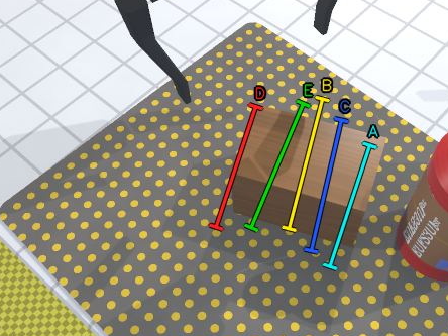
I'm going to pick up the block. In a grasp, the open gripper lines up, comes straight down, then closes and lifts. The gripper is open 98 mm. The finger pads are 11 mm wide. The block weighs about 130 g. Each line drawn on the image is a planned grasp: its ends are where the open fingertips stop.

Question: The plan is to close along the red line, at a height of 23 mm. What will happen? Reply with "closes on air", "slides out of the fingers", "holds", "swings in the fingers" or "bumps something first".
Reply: slides out of the fingers
